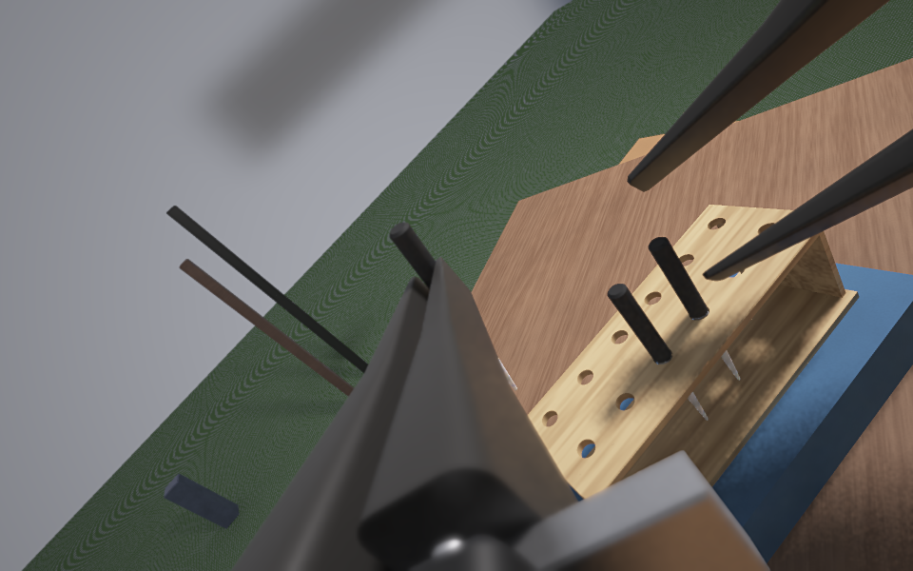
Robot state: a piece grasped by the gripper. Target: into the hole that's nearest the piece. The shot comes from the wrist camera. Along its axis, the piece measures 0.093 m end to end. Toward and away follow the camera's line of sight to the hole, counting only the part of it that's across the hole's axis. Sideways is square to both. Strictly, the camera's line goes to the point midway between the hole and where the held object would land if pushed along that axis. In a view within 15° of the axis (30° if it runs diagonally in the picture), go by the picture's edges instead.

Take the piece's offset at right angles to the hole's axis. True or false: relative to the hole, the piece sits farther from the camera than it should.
True
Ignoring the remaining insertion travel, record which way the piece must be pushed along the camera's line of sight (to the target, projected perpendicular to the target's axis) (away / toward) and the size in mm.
Toward, 3.3 mm
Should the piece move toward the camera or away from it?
toward
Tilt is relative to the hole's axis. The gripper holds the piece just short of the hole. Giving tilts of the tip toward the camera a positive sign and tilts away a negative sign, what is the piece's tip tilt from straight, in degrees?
-7°
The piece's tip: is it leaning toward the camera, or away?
away
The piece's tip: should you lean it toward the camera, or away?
toward
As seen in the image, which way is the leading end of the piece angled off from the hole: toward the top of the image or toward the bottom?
bottom
